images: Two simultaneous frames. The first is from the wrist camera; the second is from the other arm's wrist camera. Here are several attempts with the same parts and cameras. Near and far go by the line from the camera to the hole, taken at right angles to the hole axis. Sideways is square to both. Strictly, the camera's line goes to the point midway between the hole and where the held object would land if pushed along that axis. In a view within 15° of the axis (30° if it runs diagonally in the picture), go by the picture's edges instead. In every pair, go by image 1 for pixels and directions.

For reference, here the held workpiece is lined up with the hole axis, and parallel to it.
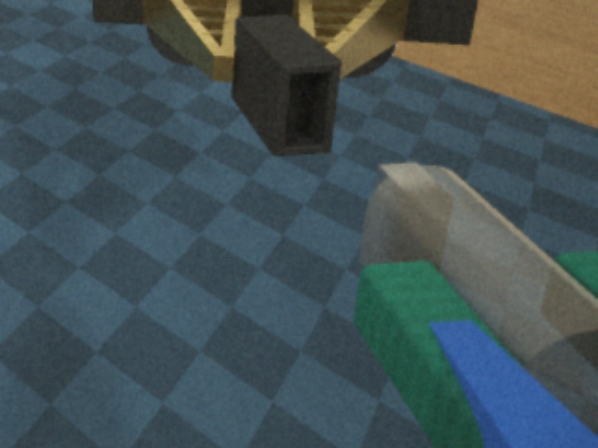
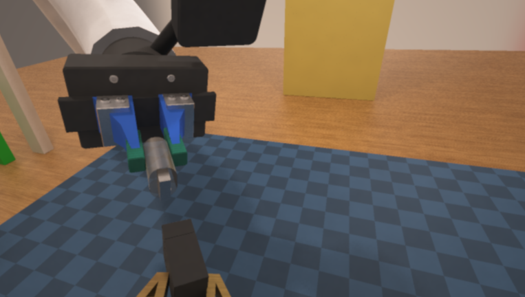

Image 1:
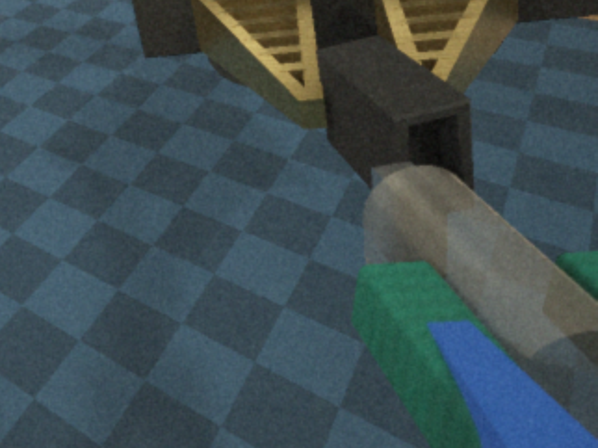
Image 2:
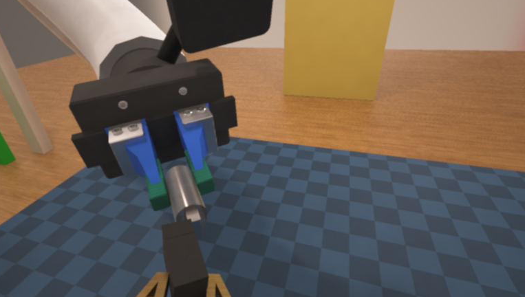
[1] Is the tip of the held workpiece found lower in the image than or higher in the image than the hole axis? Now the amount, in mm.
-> 8 mm lower

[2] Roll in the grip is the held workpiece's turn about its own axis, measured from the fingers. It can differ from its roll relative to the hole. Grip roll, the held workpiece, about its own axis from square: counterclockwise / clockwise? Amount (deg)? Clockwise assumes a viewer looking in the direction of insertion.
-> 8 degrees counterclockwise

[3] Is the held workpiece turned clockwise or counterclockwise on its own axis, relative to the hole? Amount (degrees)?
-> 4 degrees clockwise

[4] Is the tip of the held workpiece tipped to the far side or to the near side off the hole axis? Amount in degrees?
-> 0 degrees

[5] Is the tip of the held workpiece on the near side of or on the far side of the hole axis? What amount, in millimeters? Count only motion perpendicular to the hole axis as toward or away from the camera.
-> 2 mm to the near side

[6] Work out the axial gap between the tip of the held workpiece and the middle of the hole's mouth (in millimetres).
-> 2

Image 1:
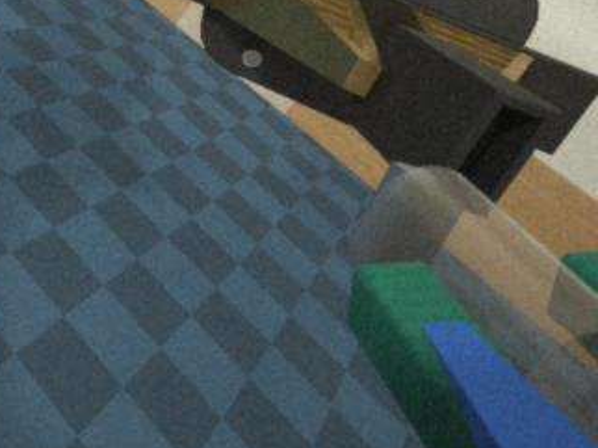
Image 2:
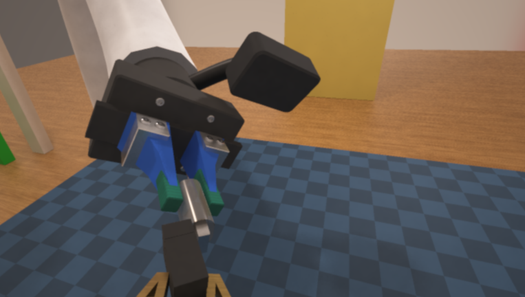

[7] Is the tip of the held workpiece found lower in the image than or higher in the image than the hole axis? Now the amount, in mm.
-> 14 mm lower

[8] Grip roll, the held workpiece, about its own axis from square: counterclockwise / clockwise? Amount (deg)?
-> 20 degrees clockwise

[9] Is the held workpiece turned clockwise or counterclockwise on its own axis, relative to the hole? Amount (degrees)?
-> 3 degrees counterclockwise

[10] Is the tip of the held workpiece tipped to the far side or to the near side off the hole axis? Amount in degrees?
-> 1 degree to the far side

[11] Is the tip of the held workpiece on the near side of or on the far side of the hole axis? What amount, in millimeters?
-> 6 mm to the near side

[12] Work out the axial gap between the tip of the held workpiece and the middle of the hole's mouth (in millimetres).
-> 1
